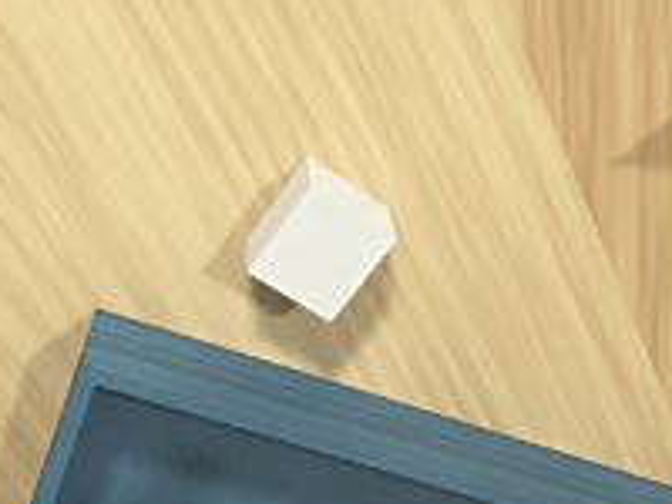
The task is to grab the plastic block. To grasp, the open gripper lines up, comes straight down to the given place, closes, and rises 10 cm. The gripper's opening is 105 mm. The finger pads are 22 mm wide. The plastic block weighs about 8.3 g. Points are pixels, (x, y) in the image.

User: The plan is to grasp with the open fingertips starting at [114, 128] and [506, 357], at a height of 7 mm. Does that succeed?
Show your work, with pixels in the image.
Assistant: Way in: clear.
The fingers overlap it by 10 mm from their tips.
Width at the pads: 21 mm
Once gripped, the pads press on it head-on.
Weight: about 8.3 g
Center of mass: [319, 239], 4 mm horizontally from the middle of where it's gripped
The pads can hold that.
Answer: Yes.
